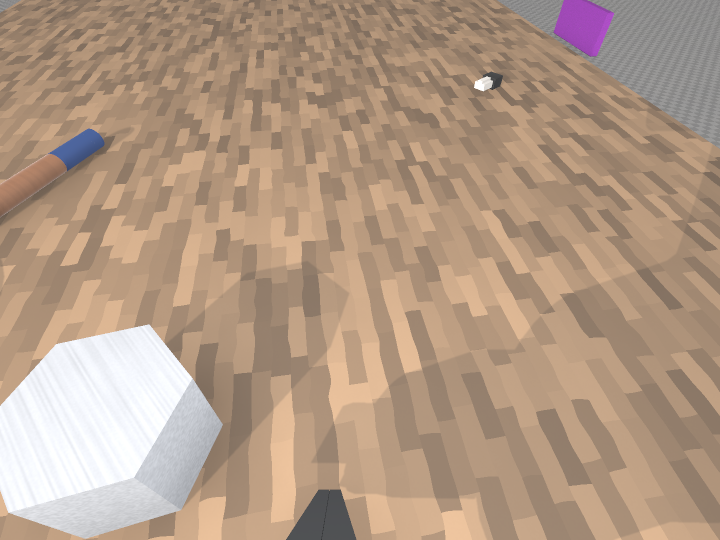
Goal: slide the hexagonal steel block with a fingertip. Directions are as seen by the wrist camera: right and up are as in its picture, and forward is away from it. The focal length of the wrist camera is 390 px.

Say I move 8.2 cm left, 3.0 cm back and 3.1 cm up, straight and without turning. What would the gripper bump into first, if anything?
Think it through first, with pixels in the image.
Path of the gripper's tip: (329, 496) to (43, 450)
Height above the table: 0.7 cm to 5.0 cm
After 5.8 cm, a finger hits the hexagonal steel block at (136, 471).
Answer: The hexagonal steel block

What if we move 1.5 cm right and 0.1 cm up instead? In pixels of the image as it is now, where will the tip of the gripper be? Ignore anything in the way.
(369, 493)

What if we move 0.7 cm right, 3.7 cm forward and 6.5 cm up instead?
(351, 311)

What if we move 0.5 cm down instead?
(329, 510)
